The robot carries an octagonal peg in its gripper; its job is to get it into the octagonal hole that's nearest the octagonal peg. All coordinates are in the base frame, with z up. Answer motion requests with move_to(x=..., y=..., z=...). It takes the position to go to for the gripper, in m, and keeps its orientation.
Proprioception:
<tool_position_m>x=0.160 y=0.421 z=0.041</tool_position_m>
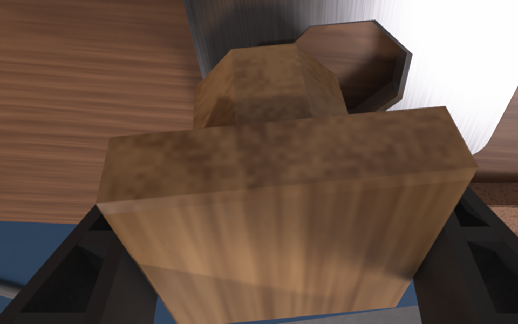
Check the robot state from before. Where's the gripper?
x=0.160 y=0.421 z=0.041
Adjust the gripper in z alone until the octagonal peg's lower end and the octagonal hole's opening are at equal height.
move_to(x=0.160, y=0.421, z=0.033)
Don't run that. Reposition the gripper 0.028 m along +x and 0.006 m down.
move_to(x=0.188, y=0.421, z=0.035)
